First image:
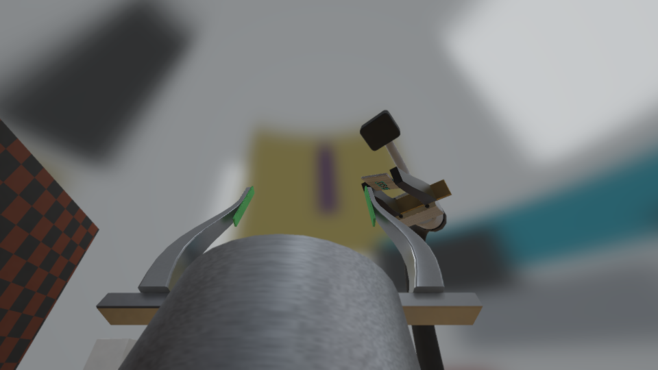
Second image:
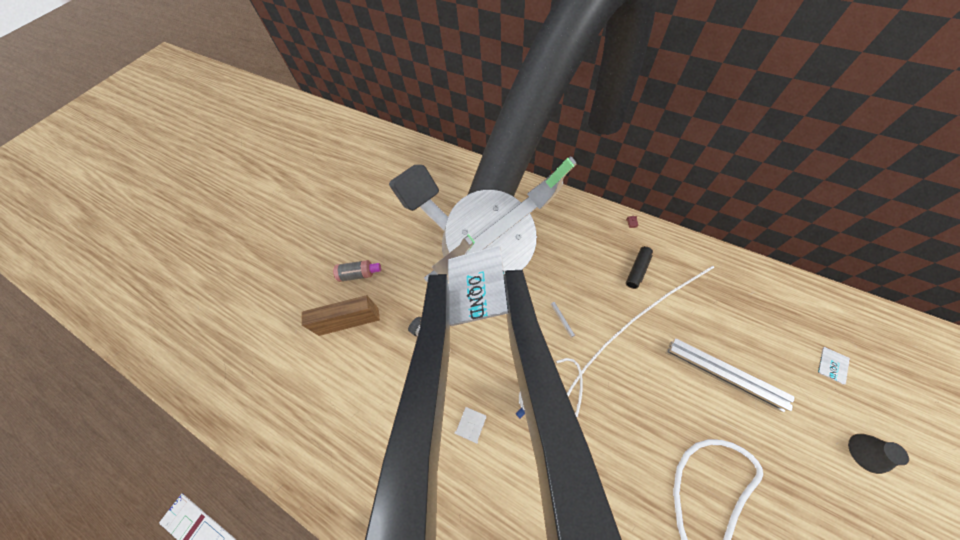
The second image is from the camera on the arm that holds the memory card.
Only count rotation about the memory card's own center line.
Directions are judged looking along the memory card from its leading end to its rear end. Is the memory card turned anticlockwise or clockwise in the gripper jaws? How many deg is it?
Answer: 20 deg clockwise

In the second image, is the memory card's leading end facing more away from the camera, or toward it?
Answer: Away

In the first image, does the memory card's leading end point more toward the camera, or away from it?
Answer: Toward

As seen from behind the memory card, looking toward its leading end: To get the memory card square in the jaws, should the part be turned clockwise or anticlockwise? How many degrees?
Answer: 20 deg clockwise
